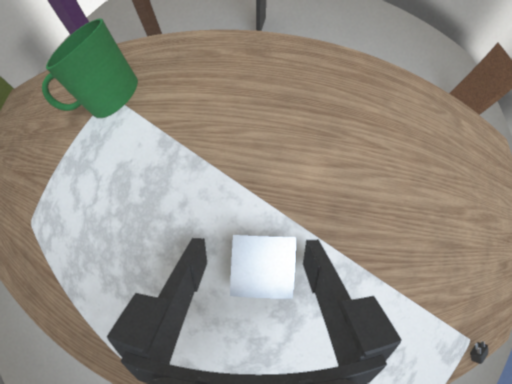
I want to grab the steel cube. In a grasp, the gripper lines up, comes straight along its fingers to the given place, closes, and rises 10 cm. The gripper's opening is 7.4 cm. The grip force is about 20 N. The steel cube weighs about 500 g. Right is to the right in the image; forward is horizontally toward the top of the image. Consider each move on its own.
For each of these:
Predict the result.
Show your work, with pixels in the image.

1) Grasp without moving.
Open fingertips: (206, 251) and (304, 252)
Their height above the table: 1.6 cm
Way in: clear.
The fingers overlap it by 3.4 cm from their tips.
Width at the pads: 4.0 cm
Once gripped, the pads press on it head-on.
Weight: about 500 g
Center of mass: (262, 264)
The pads can hold that.
Answer: It's held firmly, and lifts cleanly.

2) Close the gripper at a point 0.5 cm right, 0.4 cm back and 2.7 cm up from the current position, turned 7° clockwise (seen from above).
Open fingertips: (205, 252) and (321, 265)
Their height above the table: 4.3 cm
Way in: clear.
The fingers overlap it by 0.3 cm from their tips.
Width at the pads: 3.9 cm
Once gripped, the pads press on it about 5° from head-on.
Weight: about 500 g
Center of mass: (262, 264)
The pads can hold that.
Answer: It's held firmly, and lifts cleanly.
